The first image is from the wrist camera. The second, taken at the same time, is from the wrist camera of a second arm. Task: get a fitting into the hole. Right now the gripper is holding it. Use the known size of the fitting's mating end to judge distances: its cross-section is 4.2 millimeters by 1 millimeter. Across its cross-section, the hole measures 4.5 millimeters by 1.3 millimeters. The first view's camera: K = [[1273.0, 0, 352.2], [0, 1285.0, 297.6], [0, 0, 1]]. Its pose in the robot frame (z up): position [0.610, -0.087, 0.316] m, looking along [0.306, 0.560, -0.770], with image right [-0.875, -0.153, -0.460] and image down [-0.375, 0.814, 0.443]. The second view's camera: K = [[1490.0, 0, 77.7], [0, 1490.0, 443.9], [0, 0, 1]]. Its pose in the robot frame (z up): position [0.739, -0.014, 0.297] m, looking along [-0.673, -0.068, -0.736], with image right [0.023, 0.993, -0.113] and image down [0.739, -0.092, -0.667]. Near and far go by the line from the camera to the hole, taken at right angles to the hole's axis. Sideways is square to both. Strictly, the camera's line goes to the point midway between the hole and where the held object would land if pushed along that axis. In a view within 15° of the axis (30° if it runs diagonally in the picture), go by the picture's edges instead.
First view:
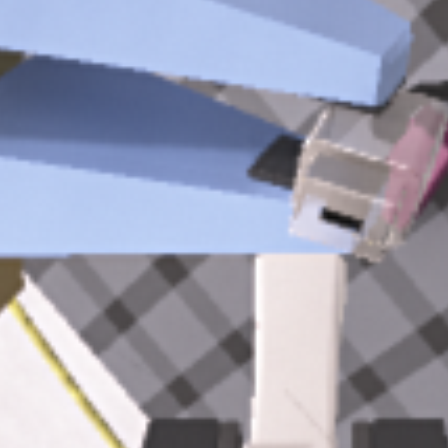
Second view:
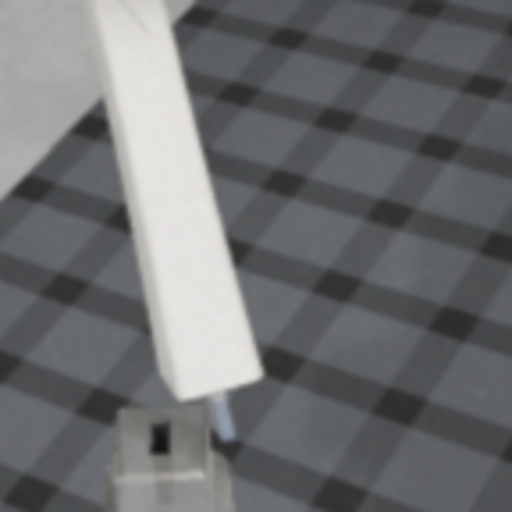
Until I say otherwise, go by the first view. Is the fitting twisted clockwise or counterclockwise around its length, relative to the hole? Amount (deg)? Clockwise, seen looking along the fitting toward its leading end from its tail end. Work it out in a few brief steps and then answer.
Across its leading end, its midline runs from [281, 262] to [319, 262]
Matched to the hole, that would run from [282, 258] to [319, 266]
So it's rolled about 13° counterclockwise
=> counterclockwise, 13 degrees
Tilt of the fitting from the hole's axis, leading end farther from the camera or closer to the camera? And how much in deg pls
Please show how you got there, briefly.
Leading end at [300, 262]
30 mm back along its center line: [295, 406]
If it were straight, that would be at [214, 429]
The difference has a component of 49.0 px closer to the camera
At about 8.45 px/mm, that's 49.0 / 8.45 = 5.8 mm
Its tail end leans asin(5.8 / 30) = 11° that way, so its leading end points farther from the camera
=> farther, 11 degrees
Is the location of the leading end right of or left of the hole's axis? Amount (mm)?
left, 1.9 mm
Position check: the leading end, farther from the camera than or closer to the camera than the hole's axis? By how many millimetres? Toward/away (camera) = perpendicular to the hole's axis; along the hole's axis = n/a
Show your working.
The first view: leading end at [300, 262], hole at [341, 220]
The second view: leading end at [223, 431], hole at [160, 438]
Let g be the gap along the axis, d the offset away from the first view's camera, and s the offset to the right in the first view
s ≈ -1.9 mm
In the first view it looks 6.1 mm out along the axis: 0.53 g + 0.85 d + 0.01 s = 6.1
In the second view it looks 0.0 mm out along the axis: 0.84 g - 0.15 d + 0.53 s = 0.0
Solving: g = 2.2 mm, d = 5.8 mm
=> farther, 5.8 mm
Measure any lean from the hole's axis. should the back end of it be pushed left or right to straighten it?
left
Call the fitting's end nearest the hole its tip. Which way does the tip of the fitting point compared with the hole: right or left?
Left
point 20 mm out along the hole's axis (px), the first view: [292, 319]
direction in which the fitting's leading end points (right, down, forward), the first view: [-0.02, -0.45, 0.89]
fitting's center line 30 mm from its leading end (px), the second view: [135, 55]
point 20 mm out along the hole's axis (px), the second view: [138, 217]
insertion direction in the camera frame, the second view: [0.11, 0.83, 0.55]
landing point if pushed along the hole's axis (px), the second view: [225, 455]
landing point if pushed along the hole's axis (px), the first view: [306, 252]
